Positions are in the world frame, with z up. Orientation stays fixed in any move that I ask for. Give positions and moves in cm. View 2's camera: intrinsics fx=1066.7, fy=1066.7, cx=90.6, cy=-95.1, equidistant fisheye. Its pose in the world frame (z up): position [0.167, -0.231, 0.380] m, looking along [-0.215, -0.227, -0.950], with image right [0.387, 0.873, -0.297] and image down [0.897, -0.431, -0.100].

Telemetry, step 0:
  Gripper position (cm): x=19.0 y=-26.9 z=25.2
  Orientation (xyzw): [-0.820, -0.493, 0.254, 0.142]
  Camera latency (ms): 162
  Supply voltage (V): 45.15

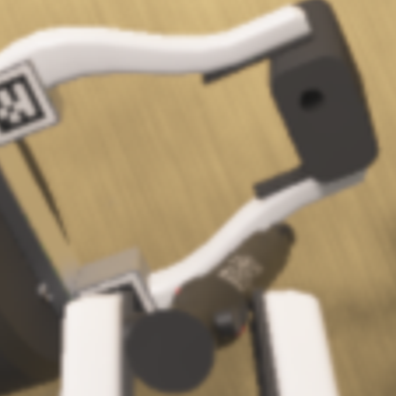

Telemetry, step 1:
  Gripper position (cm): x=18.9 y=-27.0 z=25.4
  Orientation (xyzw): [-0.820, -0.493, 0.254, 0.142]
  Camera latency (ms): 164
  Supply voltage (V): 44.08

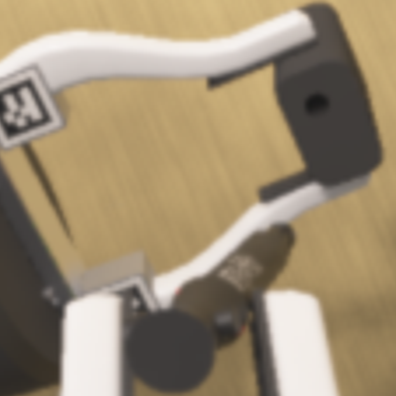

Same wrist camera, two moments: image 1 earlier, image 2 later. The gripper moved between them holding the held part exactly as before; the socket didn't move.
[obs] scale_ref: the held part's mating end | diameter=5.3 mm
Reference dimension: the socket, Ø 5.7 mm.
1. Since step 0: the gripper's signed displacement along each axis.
x=-0.1 y=-0.1 z=0.2
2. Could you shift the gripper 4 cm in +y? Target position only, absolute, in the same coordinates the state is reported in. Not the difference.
x=18.9 y=-23.0 z=25.4
